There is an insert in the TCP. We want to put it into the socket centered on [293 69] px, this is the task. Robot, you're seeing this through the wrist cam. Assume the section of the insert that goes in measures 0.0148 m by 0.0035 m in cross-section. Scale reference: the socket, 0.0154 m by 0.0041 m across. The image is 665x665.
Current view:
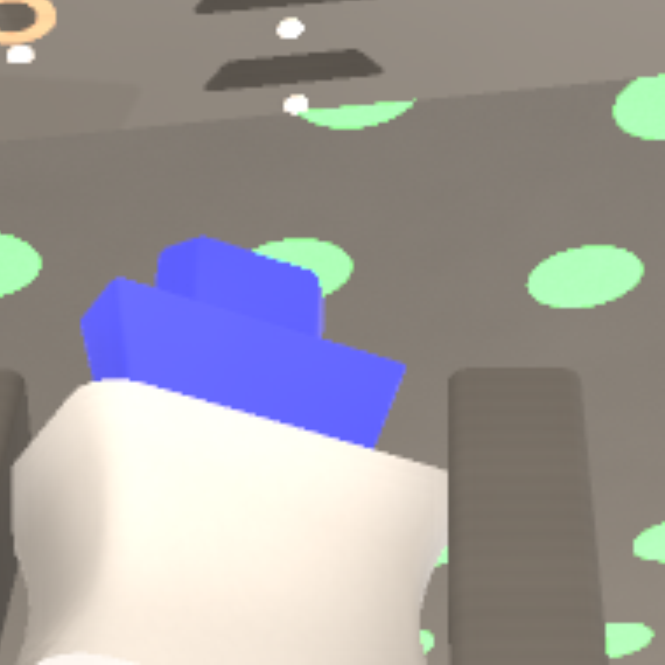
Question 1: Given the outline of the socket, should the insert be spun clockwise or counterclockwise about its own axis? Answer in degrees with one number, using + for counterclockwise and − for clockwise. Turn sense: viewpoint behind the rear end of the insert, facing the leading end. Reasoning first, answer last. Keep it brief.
Across its leading end, its midline runs from (174, 240) to (325, 287)
Matched to the socket, that would run from (167, 264) to (334, 264)
So it's rolled about 29° clockwise
Final answer: 29
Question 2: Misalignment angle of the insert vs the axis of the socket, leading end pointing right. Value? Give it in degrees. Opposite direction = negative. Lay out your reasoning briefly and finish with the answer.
Leading end at (250, 264)
30 mm back along its center line: (223, 629)
If it were straight, that would be at (275, 638)
The difference has a component of 51.0 px left
At about 14.26 px/mm, that's 51.0 / 14.26 = 3.6 mm
Its rear end leans asin(3.6 / 30) = 7° that way, so its leading end points right
Final answer: 7
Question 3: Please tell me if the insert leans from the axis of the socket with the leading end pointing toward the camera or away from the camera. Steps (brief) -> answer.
If it were straight, the insert would be seen about 59° from end-on
It's seen about 56° from end-on
Its rear end leans 59 - 56 = 3° toward the camera, so its leading end points away from the camera
Final answer: Away
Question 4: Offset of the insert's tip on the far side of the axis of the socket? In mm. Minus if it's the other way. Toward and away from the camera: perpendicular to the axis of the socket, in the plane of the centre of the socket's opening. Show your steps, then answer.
Leading end at (250, 264), socket at (293, 69)
Gap along the axis ≈ 15.3 mm
Pushed straight in, it lands at (240, 107)
Its miss has a component of 33.1 px away from the camera
Scale that way ≈ 6.86 px/mm
Offset = 33.1 / 6.86 = 4.8 mm
Final answer: 4.8
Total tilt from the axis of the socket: 8°
